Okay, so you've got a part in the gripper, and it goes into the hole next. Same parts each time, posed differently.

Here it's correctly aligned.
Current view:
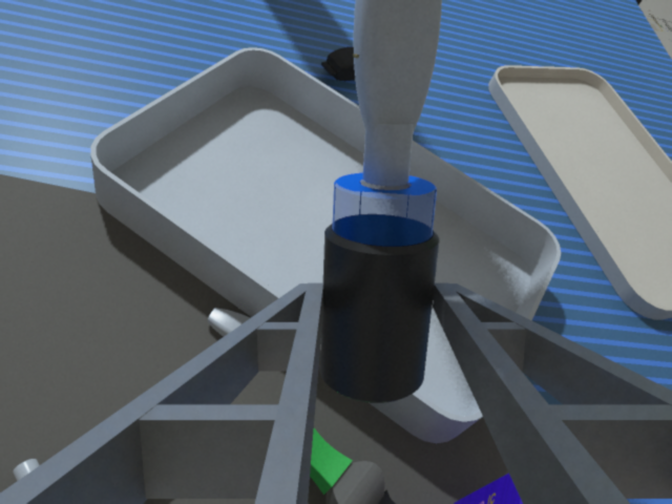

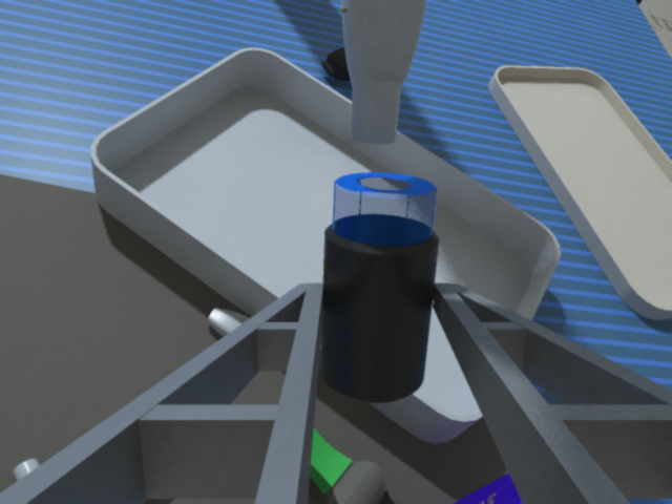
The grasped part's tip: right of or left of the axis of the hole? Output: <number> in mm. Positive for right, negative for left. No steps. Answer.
-3.1
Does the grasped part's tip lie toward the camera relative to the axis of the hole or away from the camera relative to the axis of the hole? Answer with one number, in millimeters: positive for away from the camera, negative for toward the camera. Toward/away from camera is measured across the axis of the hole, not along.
+2.3
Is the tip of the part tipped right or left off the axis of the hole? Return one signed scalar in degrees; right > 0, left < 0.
-1
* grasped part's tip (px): (372, 140)
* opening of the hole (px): (385, 183)

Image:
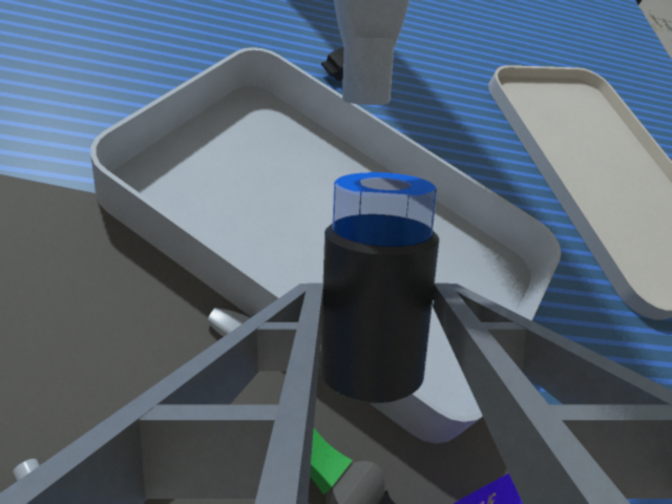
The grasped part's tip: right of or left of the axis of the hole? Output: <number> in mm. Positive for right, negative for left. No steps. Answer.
-4.7
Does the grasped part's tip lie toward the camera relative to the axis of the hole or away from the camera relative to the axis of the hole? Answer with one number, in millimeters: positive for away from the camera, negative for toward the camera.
+1.2
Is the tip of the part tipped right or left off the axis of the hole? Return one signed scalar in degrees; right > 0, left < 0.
0
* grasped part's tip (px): (366, 101)
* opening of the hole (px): (385, 183)
